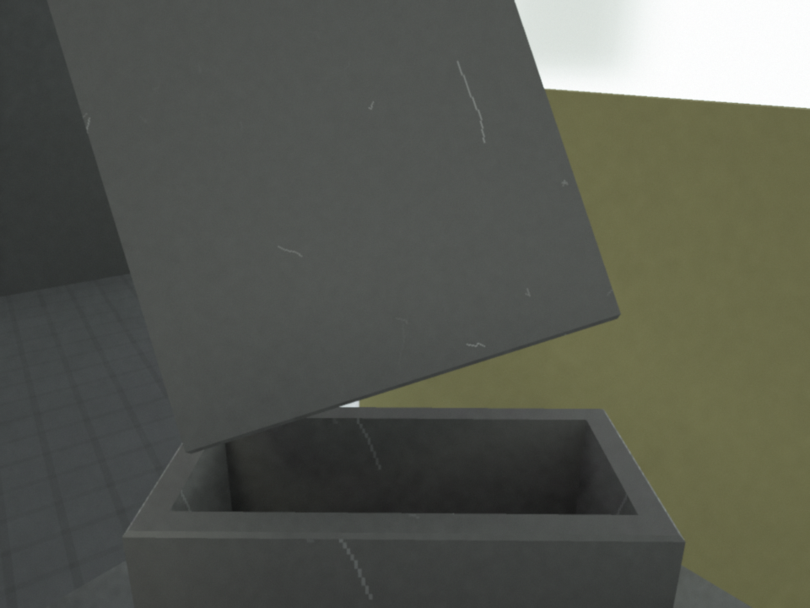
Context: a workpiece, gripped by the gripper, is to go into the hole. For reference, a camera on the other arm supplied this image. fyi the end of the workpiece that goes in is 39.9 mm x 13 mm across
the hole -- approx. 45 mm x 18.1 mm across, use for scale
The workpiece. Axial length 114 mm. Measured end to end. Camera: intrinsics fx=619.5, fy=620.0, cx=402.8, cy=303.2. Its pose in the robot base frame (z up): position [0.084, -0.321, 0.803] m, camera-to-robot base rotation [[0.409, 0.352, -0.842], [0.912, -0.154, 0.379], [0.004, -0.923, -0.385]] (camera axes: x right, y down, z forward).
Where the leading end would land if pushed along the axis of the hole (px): (403, 482)
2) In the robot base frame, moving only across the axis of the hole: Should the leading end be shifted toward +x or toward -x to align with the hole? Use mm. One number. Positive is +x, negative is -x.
-4
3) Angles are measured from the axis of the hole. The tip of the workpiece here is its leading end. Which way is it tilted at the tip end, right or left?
right
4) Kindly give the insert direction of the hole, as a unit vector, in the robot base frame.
[0.06, -0.03, -1.00]
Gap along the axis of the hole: 12 mm
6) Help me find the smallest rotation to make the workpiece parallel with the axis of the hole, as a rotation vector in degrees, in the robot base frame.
[-8, 27, -1]
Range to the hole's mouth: 7.0 cm
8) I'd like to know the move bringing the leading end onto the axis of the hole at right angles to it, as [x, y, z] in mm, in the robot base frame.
[-3.7, 1.7, -0.3]
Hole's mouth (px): (404, 459)
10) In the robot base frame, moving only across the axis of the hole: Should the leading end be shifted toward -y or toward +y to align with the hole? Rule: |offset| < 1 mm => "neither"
+y
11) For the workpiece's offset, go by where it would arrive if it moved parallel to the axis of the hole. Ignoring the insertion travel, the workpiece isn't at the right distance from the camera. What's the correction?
Move it farther from the camera.
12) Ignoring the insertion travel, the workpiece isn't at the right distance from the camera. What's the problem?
It's too close to the camera.
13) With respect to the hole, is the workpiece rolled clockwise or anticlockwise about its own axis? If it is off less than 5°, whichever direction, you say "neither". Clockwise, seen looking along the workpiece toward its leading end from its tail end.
neither
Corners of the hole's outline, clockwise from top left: (222, 417), (586, 419), (638, 515), (169, 511)
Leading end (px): (404, 380)
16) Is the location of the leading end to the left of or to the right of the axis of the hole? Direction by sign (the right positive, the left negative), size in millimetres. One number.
0
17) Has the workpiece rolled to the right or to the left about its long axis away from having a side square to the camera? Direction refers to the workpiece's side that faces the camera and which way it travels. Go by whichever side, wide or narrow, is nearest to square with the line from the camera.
Left
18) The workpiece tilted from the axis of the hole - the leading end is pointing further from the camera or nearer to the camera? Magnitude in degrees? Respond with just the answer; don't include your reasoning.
22° nearer
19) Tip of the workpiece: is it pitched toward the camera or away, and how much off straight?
Toward, 22°
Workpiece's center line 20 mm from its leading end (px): (341, 186)
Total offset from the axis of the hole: 4 mm
